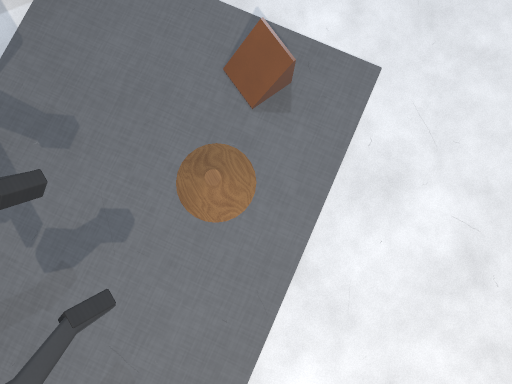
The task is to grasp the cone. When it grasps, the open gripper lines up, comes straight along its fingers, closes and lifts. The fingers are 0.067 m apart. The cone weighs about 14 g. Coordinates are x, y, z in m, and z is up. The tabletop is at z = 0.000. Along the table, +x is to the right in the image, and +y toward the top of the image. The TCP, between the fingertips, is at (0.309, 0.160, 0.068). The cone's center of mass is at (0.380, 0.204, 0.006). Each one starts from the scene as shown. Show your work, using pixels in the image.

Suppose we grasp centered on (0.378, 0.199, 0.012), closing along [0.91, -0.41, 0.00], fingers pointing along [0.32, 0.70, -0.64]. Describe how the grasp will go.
Open fingertips: (168, 167) and (253, 205)
Their height above the table: 0.012 m
Way in: clear.
The fingers overlap it by 0.008 m from their tips.
They meet a corner or a slope.
That's too steep for friction to hold.
Answer: It slips out of the fingers as they lift.

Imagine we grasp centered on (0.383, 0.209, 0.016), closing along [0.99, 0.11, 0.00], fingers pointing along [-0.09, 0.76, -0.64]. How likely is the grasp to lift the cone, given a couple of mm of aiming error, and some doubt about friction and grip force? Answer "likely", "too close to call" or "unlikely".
Open fingertips: (170, 177) and (265, 166)
Their height above the table: 0.016 m
Way in: clear.
The fingers overlap it by 0.012 m from their tips.
They meet a corner or a slope.
That's too steep for friction to hold.
Answer: unlikely
